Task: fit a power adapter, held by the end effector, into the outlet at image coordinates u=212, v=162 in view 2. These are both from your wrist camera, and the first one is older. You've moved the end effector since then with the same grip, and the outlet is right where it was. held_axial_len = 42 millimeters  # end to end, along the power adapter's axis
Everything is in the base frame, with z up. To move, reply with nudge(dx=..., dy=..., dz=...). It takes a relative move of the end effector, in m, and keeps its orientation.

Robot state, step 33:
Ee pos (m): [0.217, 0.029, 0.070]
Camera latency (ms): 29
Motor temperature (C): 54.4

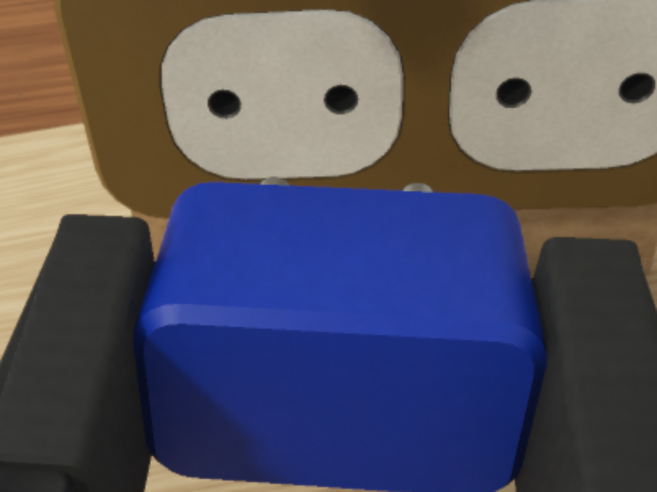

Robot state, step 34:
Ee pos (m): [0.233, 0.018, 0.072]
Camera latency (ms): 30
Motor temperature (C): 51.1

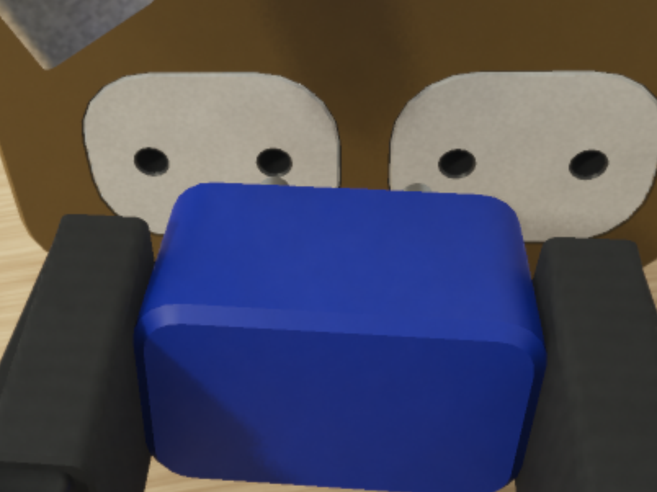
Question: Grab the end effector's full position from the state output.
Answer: [0.233, 0.018, 0.072]
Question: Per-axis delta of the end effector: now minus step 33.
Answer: [0.016, -0.011, 0.002]
